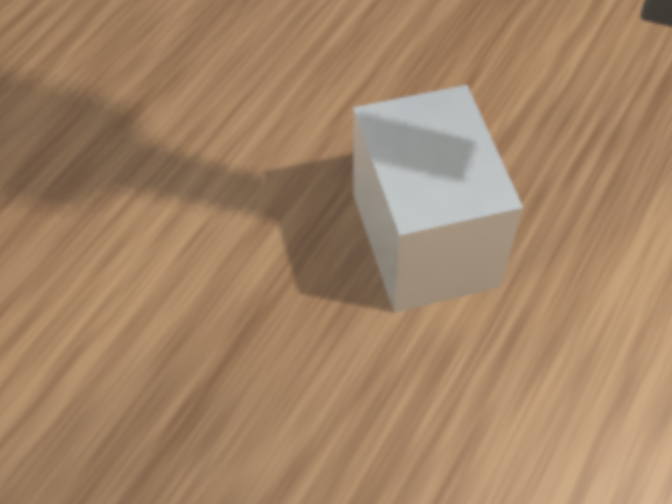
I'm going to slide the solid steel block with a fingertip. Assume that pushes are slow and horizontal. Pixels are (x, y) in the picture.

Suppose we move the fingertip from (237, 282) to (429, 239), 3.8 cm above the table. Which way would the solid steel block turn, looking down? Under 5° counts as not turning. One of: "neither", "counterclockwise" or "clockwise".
counterclockwise

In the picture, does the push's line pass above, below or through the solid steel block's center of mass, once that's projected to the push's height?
Below it
